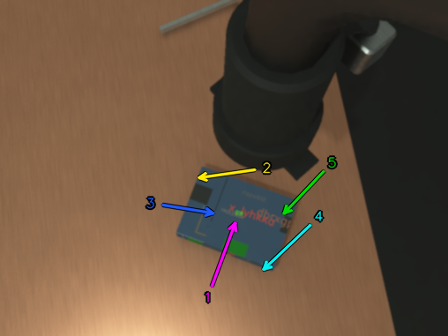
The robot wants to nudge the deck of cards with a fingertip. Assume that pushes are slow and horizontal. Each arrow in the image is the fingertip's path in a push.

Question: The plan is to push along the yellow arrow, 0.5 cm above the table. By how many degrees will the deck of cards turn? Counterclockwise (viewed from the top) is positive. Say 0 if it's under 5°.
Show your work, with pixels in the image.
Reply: The push goes from [254, 169] to [199, 177].
In the image, it goes mostly left.
The center of mass is at [236, 218].
The push's line passes above the center of mass.
Pushing left, above the center of mass, turns it counterclockwise.
Answer: 14
